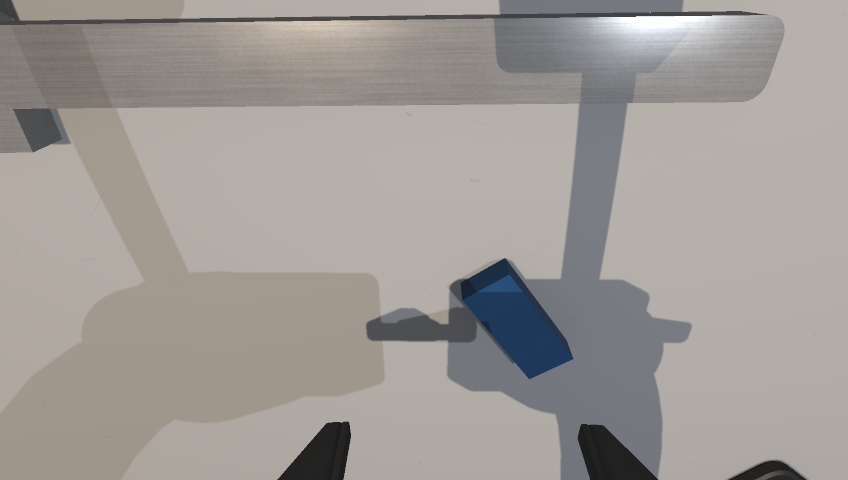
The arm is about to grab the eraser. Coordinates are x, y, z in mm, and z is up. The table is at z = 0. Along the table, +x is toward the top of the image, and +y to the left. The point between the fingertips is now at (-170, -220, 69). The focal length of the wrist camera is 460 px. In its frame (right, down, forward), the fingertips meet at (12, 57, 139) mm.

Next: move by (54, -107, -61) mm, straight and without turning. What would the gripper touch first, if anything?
Nothing
